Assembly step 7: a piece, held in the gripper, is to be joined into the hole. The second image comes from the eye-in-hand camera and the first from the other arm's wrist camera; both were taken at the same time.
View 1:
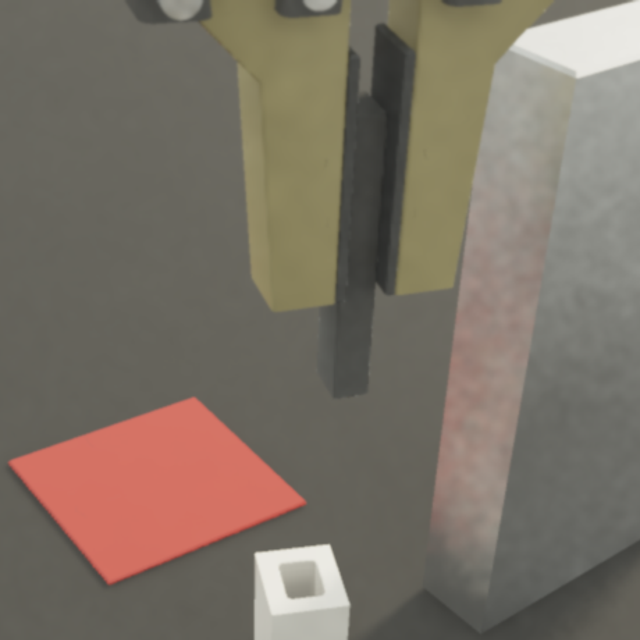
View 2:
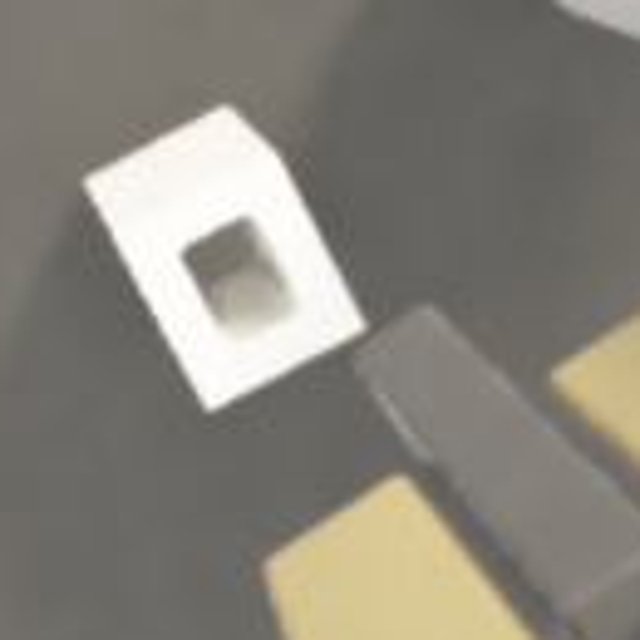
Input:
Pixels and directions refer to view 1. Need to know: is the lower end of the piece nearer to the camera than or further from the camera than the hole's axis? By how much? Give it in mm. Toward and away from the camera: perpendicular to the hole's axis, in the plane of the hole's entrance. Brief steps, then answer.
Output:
View 1: tip at (341, 383), hole at (301, 578)
View 2: tip at (422, 379), hole at (240, 280)
Let g be the gap along the axis, d the offset away from view 1's camera, and s the offset to the right in view 1
s ≈ 4.6 mm
In view 1 it looks 28.0 mm out along the axis: 0.74 g + 0.68 d - 0.01 s = 28.0
In view 2 it looks 10.5 mm out along the axis: 0.28 g - 0.89 d + 0.37 s = 10.5
Solving: g = 36.4 mm, d = 1.6 mm
Answer: further, 1.6 mm
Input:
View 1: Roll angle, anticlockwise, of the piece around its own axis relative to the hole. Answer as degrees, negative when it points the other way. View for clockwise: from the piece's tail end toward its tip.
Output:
+7
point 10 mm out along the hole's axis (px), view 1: (303, 531)
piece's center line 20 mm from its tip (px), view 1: (349, 256)
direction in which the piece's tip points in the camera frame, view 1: [-0.05, 0.76, 0.65]
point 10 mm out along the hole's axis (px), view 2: (264, 313)
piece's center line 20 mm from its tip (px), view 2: (521, 488)
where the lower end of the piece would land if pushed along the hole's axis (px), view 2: (298, 244)
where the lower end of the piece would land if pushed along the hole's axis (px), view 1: (330, 573)
